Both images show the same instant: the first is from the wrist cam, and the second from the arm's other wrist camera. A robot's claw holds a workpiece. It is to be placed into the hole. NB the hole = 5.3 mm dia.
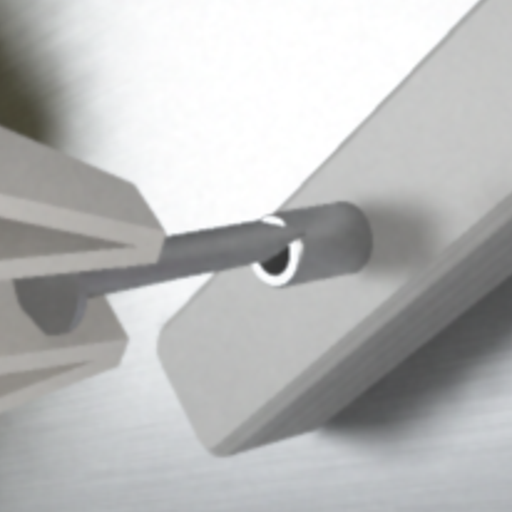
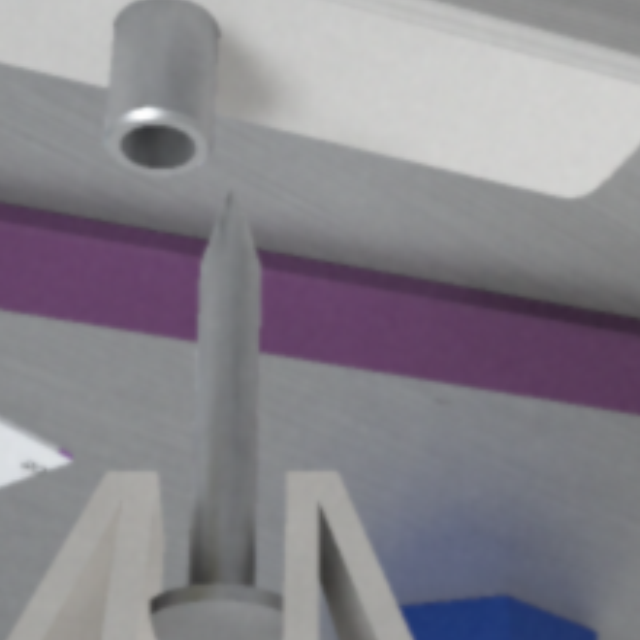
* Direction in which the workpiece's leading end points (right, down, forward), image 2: [-0.01, -0.82, 0.57]
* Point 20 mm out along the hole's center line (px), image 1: [116, 279]
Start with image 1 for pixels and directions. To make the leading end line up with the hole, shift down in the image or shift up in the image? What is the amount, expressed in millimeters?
Down, 1 mm
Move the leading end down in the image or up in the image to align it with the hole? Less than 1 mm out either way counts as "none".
Down
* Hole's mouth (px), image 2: [158, 147]
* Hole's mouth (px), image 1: [272, 251]
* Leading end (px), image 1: [303, 232]
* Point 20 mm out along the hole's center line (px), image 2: [139, 405]
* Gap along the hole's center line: 1 mm
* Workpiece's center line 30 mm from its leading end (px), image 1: [56, 279]
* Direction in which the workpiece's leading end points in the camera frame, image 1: [0.77, -0.15, 0.62]
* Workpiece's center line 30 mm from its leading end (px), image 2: [220, 606]
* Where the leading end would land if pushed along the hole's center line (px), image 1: [312, 230]
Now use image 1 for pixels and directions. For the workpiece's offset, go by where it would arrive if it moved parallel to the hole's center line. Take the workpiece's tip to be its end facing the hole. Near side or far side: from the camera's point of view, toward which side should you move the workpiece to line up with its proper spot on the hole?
Far side
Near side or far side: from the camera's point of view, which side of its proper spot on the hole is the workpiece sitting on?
Near side
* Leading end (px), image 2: [232, 192]
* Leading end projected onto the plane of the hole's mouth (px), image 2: [233, 177]
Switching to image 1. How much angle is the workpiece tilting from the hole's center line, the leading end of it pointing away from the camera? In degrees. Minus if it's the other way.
1
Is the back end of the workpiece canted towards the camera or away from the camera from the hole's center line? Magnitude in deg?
Towards, 1°
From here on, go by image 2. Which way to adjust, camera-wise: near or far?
Near.
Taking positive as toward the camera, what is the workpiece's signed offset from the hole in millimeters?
-3 mm
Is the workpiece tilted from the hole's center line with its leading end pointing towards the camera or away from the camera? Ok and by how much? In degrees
Towards, 1°
